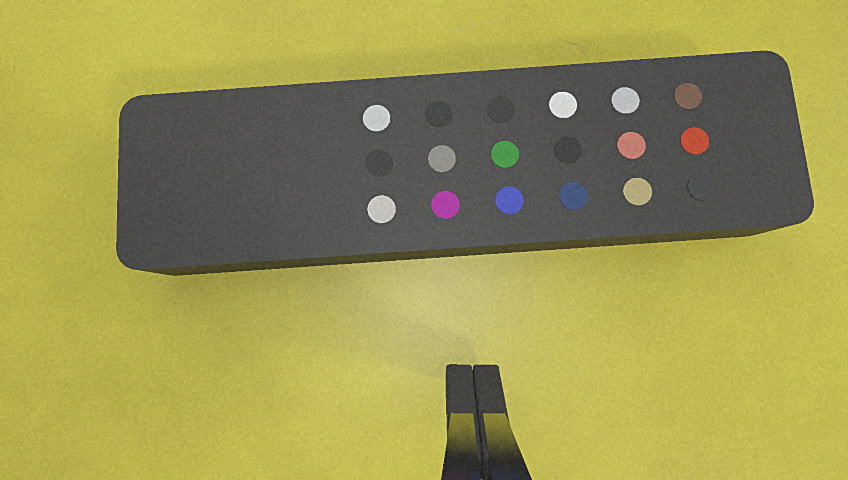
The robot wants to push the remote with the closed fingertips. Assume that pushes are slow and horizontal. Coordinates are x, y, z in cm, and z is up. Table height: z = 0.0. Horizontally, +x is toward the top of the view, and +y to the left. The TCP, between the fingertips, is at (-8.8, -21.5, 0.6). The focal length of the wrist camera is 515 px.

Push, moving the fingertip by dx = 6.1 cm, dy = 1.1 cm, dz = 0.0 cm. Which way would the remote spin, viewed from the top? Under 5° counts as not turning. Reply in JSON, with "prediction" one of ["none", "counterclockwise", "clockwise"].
{"prediction": "clockwise"}

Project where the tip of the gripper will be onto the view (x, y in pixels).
(428, 154)

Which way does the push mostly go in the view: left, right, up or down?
up

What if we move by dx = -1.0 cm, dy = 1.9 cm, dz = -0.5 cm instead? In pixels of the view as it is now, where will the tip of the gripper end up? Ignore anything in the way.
(399, 413)

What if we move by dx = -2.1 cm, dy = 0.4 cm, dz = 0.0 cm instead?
(458, 463)

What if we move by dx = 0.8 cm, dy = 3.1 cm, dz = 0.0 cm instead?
(352, 345)
